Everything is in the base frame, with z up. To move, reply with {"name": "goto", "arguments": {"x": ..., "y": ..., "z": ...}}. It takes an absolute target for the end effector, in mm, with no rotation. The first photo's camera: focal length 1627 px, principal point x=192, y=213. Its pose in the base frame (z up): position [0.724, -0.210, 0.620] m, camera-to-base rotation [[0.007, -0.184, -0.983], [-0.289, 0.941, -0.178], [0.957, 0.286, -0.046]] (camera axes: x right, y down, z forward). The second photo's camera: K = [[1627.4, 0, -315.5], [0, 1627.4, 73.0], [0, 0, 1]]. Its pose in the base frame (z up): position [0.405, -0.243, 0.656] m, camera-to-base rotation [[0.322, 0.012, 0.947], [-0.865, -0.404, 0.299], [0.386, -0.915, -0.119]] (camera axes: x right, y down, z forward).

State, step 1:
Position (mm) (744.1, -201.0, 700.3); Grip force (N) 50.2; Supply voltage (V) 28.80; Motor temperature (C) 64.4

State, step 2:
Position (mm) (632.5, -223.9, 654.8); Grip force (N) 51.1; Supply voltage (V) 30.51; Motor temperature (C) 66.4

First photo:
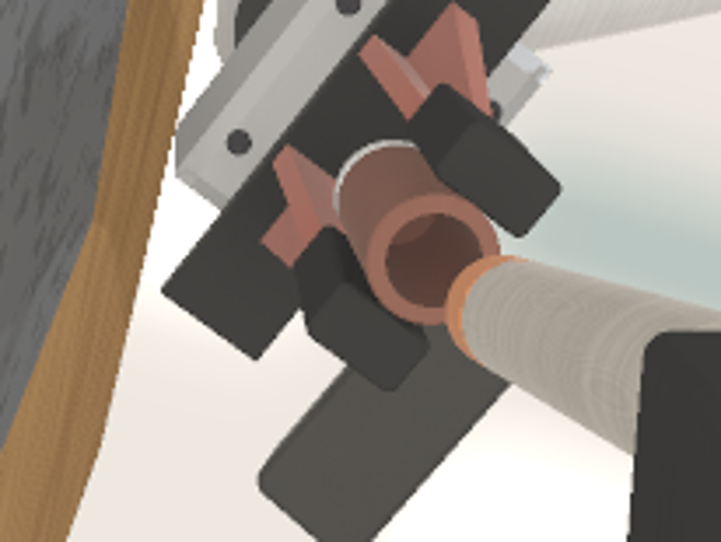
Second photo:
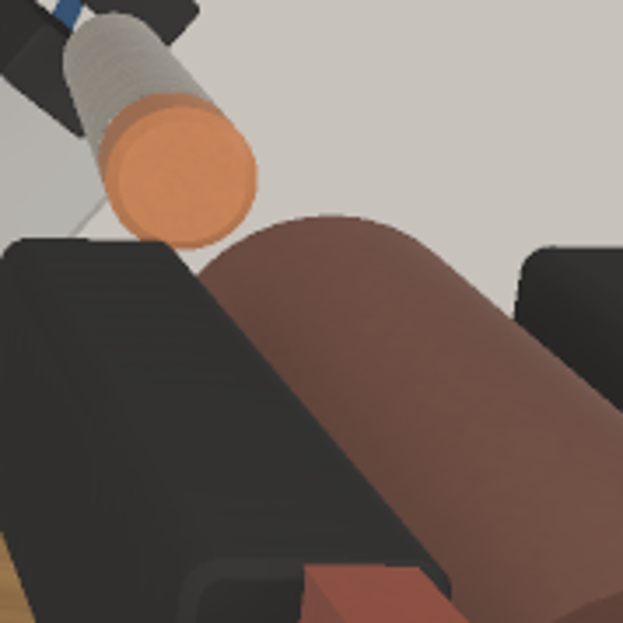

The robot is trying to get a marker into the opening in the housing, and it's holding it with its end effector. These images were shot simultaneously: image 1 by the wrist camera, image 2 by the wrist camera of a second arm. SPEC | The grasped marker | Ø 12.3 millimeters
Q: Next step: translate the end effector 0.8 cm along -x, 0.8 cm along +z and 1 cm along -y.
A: {"name": "goto", "arguments": {"x": 624.5, "y": -233.9, "z": 662.8}}
